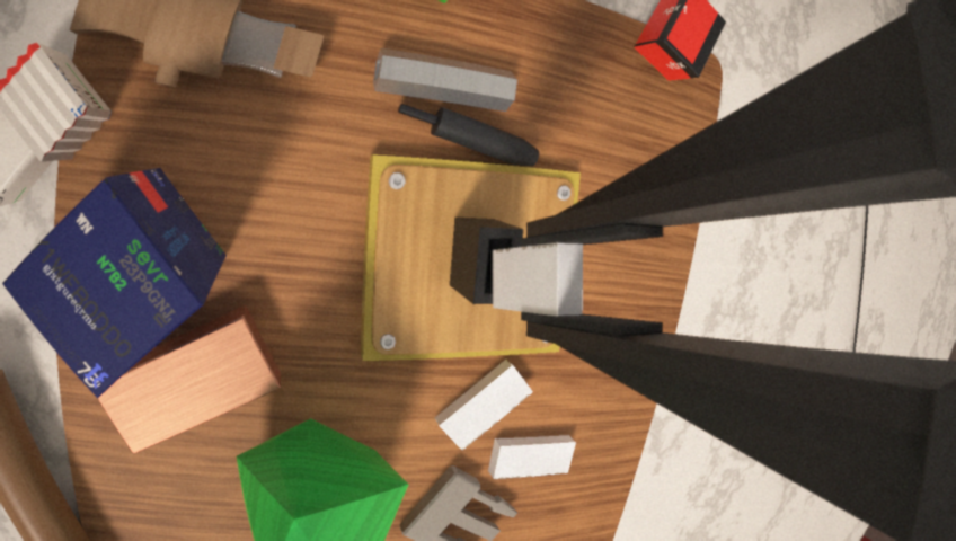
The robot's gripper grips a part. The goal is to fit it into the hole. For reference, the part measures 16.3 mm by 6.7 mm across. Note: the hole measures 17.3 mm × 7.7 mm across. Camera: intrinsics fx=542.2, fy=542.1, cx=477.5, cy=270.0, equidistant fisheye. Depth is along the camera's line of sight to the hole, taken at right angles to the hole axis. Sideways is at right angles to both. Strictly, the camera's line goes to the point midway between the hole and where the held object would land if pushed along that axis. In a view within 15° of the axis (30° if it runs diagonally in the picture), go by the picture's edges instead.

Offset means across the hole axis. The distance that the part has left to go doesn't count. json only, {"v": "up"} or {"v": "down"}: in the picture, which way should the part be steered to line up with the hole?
{"v": "up"}
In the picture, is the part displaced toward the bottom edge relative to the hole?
Yes
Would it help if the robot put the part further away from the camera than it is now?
Yes
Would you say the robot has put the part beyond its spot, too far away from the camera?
No
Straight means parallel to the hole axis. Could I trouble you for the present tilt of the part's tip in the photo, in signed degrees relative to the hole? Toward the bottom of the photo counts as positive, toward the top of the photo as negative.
+12°
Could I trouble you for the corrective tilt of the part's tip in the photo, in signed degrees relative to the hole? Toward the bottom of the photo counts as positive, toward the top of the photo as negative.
-12°
